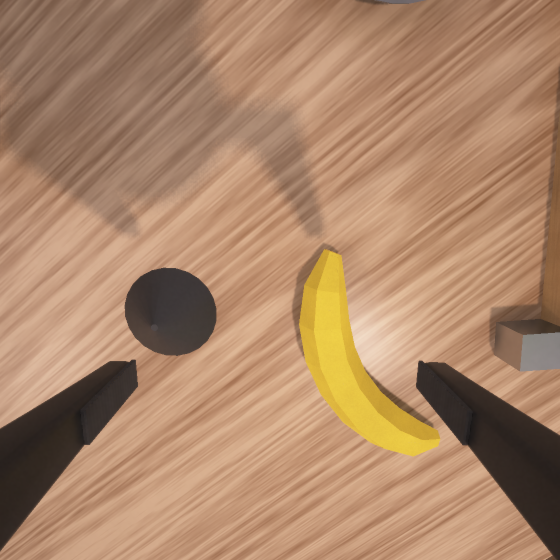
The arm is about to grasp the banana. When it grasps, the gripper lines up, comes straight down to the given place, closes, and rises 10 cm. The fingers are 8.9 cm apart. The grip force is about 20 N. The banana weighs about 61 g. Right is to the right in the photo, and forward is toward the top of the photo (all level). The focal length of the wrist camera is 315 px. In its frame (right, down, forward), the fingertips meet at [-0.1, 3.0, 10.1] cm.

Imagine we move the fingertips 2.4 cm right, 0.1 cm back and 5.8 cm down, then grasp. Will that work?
No.

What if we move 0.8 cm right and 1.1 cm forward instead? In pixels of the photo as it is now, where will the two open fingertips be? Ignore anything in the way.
[159, 340] and [445, 341]
